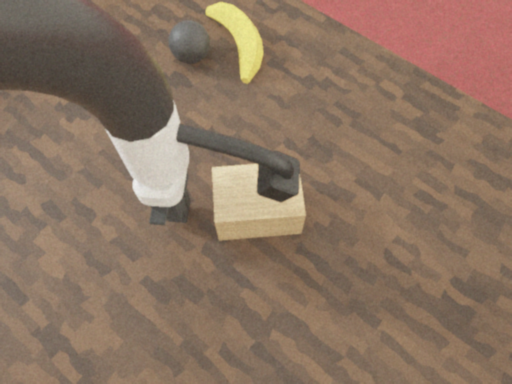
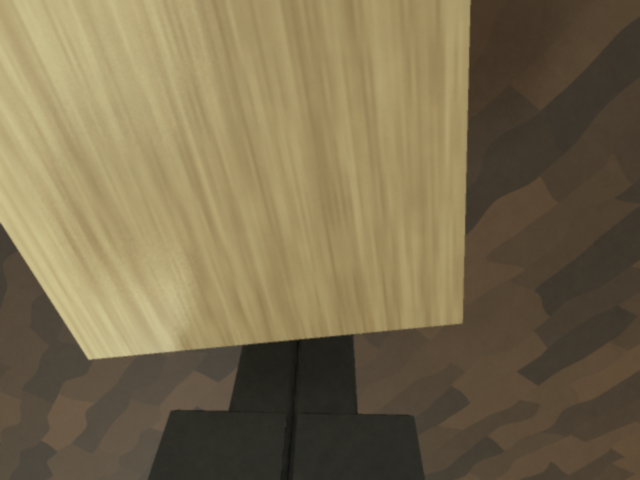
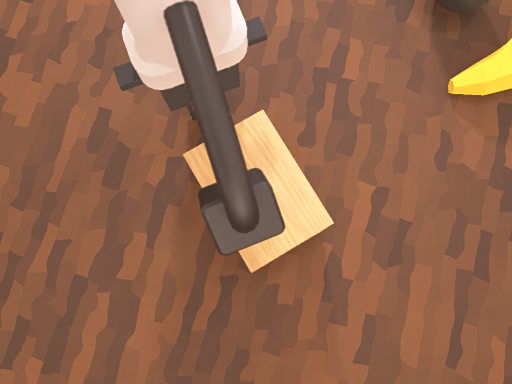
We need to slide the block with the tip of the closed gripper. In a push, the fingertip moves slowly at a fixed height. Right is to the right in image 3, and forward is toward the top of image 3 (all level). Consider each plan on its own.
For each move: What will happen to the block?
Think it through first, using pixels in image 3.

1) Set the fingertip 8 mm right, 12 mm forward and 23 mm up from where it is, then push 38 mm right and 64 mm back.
Center of mass: [257, 195]
Path: [214, 74] to [269, 164]
Looking along the push, its line passes 17 mm left of the center of mass.
Pushing on the left turns it clockwise.
Answer: It slides, and turns clockwise by about 20° (seen from above).

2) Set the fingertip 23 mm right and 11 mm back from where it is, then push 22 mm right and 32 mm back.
Center of mass: [257, 195]
Path: [236, 117] to [266, 160]
Looking along the push, its line passes 22 mm left of the center of mass.
Pushing on the left turns it clockwise.
Answer: It slides, and turns clockwise by about 10° (seen from above).
